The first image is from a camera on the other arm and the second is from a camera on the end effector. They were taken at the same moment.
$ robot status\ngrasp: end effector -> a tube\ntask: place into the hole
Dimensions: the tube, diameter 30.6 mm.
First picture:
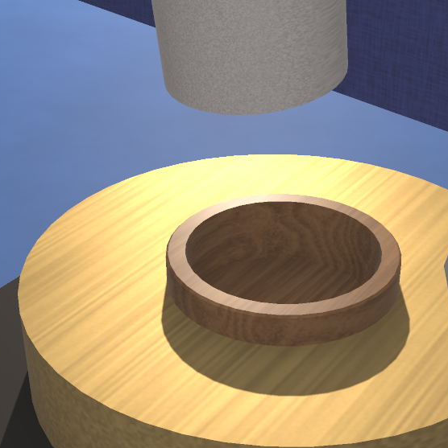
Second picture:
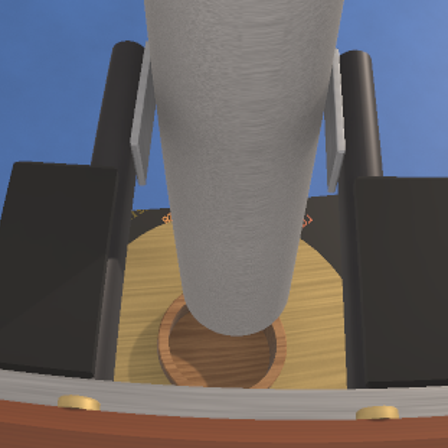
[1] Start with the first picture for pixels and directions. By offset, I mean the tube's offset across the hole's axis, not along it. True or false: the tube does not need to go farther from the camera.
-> True
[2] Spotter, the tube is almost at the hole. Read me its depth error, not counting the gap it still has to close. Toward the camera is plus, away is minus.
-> -4.8 mm
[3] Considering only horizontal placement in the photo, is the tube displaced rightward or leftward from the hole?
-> It's displaced leftward.
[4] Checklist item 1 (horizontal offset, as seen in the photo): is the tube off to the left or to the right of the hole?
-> Left
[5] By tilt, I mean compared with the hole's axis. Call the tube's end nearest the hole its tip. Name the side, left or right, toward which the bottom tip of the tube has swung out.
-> right
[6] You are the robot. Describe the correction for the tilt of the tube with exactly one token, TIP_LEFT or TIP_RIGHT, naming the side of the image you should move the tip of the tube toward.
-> TIP_LEFT
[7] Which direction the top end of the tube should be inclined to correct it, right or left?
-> It should be inclined to the right.
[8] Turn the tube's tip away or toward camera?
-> toward
